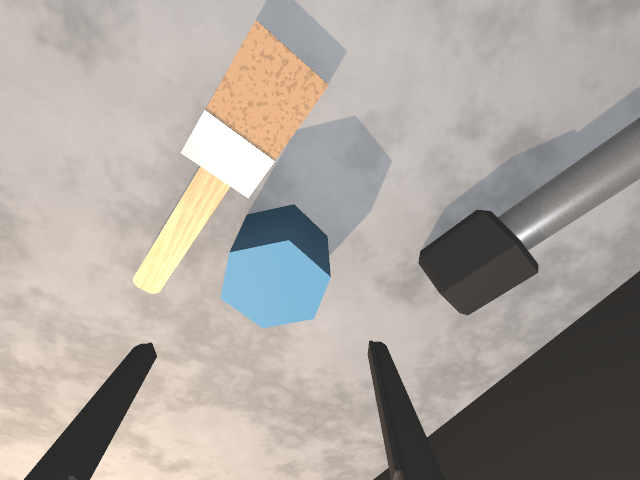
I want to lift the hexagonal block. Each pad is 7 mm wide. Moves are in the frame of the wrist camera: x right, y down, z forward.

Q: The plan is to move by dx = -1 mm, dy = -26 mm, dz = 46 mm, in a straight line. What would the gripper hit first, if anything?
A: Nothing
